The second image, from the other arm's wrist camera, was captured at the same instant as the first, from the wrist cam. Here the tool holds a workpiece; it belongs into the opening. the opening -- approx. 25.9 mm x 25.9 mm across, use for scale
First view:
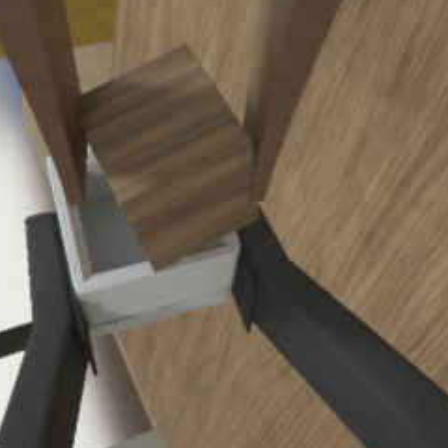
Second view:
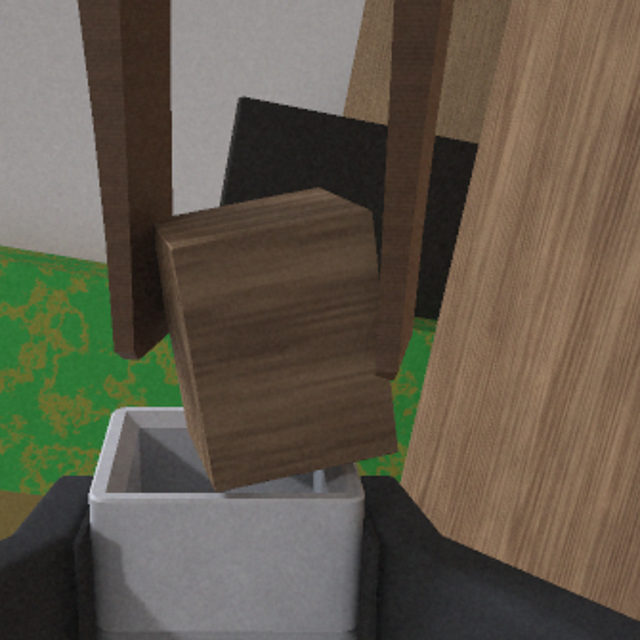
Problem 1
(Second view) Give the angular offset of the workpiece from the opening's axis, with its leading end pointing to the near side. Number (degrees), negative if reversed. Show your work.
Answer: If it were straight, the workpiece would be seen about 69° from end-on
It's seen about 69° from end-on
Its rear end leans 69 - 69 = 0°
Answer: 0
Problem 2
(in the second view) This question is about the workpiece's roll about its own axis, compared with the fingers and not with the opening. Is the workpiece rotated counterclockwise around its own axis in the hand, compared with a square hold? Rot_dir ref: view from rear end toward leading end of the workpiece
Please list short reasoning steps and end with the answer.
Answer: Across its leading end, its midline runs from (200, 460) to (370, 424)
Square in the fingers, that would run from (203, 446) to (373, 437)
So it's rolled about 25° counterclockwise
Answer: Yes
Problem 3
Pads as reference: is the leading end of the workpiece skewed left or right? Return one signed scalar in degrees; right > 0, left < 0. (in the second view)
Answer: 9
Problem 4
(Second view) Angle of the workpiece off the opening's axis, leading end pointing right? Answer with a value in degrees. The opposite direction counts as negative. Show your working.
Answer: Leading end at (286, 442)
20 mm back along its center line: (264, 294)
If it were straight, that would be at (289, 292)
The difference has a component of 25.6 px left
At about 8.04 px/mm, that's 25.6 / 8.04 = 3.2 mm
Its rear end leans asin(3.2 / 20) = 9° that way, so its leading end points right
Answer: 9
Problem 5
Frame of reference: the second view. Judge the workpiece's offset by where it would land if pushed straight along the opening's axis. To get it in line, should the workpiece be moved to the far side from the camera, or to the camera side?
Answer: To the far side from the camera, 3.5 mm.
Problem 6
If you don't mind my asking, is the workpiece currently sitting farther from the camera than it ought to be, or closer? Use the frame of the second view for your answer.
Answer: closer
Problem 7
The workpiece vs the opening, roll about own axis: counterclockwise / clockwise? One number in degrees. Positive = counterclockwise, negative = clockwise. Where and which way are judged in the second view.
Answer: 10
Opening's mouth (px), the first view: (140, 200)
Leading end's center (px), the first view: (181, 200)
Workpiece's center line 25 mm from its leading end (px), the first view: (160, 134)
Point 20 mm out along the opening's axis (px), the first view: (135, 146)
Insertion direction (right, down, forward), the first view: [-0.02, 0.51, 0.86]
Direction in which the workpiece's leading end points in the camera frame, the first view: [0.14, 0.47, 0.87]
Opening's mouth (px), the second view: (226, 448)
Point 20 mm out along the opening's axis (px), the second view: (226, 303)
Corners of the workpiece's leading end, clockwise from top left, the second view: (188, 432), (346, 398), (398, 453), (215, 493)
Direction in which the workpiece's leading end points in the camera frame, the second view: [0.16, 0.91, 0.38]
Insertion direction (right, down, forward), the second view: [0.00, 0.92, 0.39]
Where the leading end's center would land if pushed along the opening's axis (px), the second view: (286, 458)
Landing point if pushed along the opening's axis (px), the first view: (181, 206)
